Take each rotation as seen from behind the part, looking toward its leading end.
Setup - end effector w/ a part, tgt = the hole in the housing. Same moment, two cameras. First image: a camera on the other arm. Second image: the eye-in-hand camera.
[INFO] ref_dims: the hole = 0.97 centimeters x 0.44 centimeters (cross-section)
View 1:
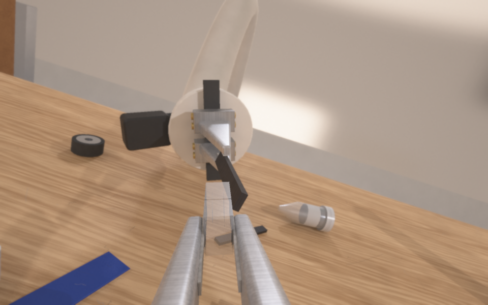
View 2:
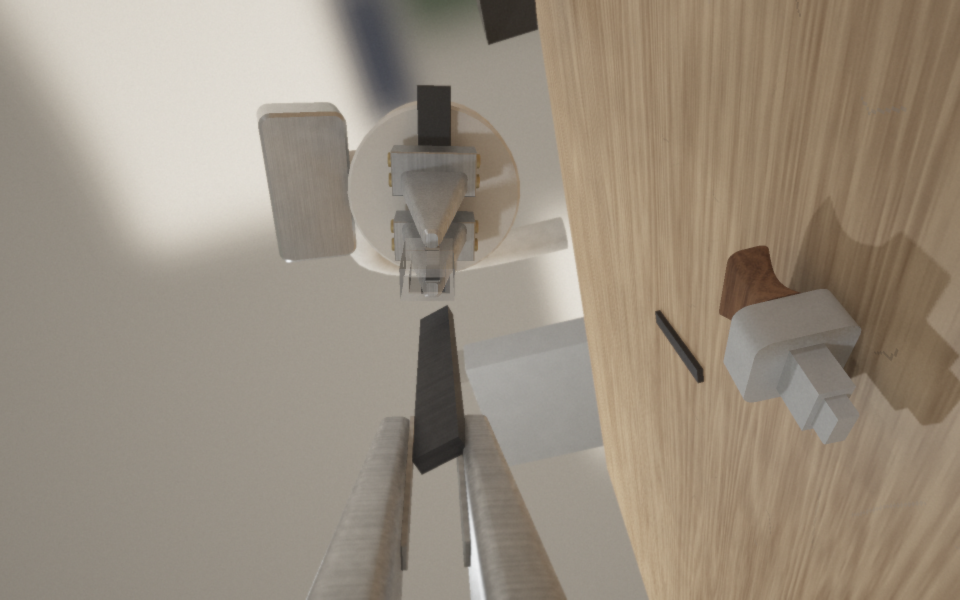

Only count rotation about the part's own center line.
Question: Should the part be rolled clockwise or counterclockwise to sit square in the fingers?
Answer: Clockwise
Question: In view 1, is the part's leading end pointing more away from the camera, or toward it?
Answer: Toward
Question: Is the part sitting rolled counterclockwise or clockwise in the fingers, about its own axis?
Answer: Counterclockwise
